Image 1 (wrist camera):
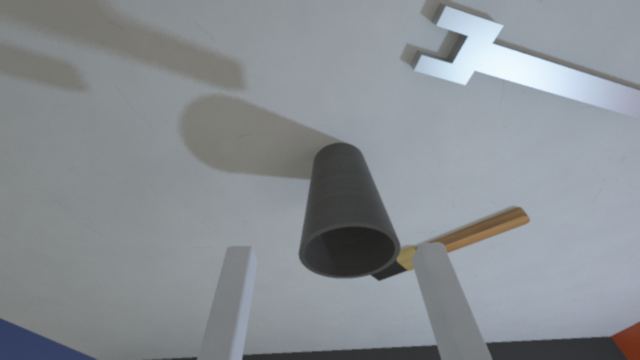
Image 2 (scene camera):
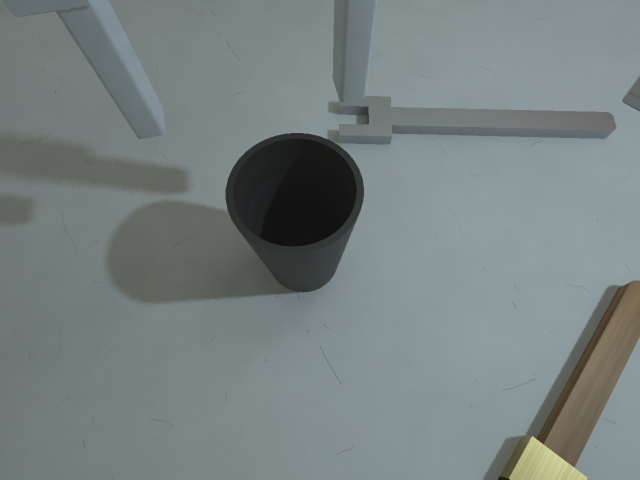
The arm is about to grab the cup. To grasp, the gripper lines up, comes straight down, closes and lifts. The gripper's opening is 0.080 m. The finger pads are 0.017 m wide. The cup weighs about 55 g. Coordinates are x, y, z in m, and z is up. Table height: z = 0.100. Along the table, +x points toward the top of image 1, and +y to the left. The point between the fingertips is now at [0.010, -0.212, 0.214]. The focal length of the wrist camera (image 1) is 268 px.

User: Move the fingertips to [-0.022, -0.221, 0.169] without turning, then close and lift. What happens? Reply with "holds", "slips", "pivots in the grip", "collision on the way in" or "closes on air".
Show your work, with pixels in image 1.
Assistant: Open fingertips: [285, 222] and [397, 220]
Their height above the table: 0.069 m
Way in: clear.
The fingers overlap it by 0.024 m from their tips.
Width at the pads: 0.065 m
Once gripped, the pads press on it head-on.
Weight: about 55 g
Center of mass: [343, 200], 0.004 m horizontally from the middle of where it's gripped
The pads can hold that.
Answer: holds
